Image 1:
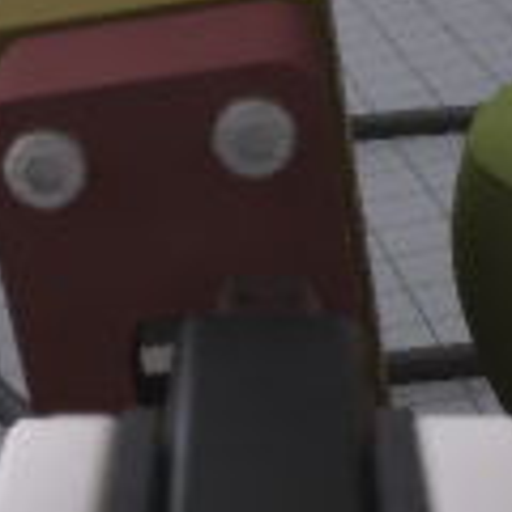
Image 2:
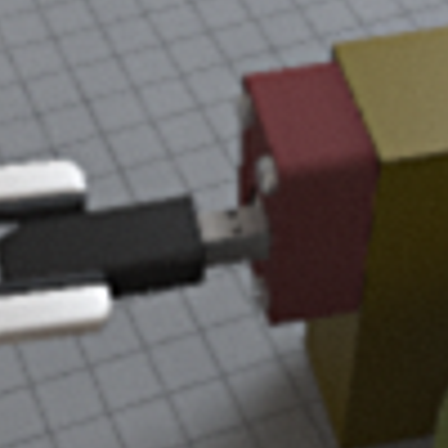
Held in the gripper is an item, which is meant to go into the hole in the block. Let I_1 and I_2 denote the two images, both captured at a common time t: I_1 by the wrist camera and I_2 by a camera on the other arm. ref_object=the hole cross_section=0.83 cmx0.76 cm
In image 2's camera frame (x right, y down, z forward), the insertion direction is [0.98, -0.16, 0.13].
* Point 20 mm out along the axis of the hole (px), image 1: [171, 484]
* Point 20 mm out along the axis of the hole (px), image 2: [145, 227]
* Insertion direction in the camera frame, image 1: [-0.01, -0.43, 0.90]
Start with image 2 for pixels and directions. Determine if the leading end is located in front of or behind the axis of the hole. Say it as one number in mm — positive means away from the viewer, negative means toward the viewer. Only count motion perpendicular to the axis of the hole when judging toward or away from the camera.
-7.2
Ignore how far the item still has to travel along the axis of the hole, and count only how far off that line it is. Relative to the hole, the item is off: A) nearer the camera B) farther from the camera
A
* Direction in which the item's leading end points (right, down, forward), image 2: [0.98, -0.16, 0.13]
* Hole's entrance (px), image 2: [255, 209]
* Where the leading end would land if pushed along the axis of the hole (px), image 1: [267, 310]
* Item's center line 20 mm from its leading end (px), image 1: [268, 430]
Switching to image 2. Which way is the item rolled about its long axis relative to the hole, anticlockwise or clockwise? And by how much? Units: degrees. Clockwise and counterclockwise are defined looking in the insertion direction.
9° clockwise
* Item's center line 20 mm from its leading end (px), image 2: [152, 247]
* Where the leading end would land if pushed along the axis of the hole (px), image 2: [266, 227]
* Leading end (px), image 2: [265, 228]
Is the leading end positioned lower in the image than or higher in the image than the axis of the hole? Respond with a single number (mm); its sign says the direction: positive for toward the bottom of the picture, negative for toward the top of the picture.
+3.5
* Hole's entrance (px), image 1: [181, 360]
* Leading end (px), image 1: [267, 311]
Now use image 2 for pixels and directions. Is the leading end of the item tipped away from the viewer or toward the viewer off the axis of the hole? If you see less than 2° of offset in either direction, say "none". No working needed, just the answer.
none
